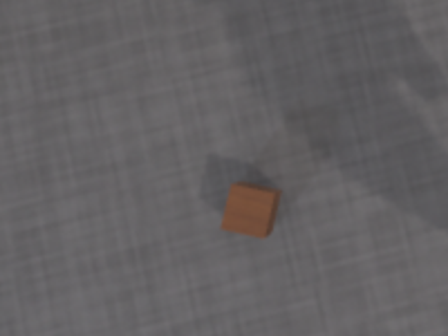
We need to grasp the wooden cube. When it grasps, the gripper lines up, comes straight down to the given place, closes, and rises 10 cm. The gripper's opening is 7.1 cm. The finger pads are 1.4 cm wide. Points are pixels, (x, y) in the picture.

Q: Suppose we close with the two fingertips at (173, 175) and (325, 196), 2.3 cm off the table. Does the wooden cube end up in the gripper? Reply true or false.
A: false
